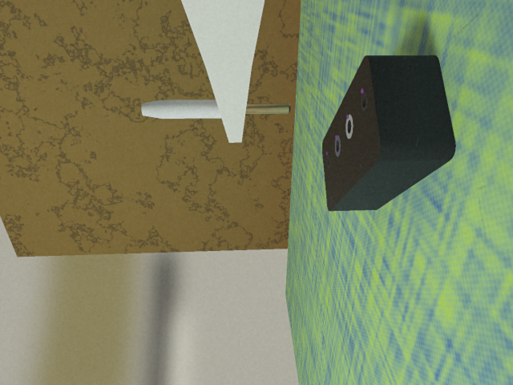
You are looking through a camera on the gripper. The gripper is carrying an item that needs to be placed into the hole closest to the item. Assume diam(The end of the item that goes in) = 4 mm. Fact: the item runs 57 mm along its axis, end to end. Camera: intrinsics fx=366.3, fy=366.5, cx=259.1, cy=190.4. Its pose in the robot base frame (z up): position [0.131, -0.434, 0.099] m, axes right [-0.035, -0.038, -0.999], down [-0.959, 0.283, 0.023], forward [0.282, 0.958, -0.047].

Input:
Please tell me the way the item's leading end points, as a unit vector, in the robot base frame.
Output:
[0.01, 0.02, -1.00]
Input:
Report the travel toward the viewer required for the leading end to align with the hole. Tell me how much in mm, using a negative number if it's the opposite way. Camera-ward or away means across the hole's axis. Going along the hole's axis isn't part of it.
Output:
-1.0
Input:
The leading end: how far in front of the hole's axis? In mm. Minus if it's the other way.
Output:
+1.0
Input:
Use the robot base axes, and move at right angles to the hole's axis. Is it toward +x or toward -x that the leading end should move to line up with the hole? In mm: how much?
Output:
+x, 2.4 mm
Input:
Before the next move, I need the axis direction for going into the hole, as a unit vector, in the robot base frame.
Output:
[0.00, 0.00, -1.00]
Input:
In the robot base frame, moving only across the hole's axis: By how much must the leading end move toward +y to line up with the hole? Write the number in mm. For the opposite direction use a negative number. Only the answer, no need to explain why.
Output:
-0.2
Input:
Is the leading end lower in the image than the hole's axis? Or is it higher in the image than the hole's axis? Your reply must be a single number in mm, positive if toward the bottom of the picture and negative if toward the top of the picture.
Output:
+2.1
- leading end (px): [289, 108]
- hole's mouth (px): [364, 101]
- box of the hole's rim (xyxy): [362, 96, 366, 107]
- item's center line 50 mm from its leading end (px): [160, 109]
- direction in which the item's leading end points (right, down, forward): [1.00, -0.02, 0.06]
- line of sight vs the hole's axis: 72°
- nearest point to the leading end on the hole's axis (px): [289, 102]
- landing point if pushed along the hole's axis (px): [364, 107]
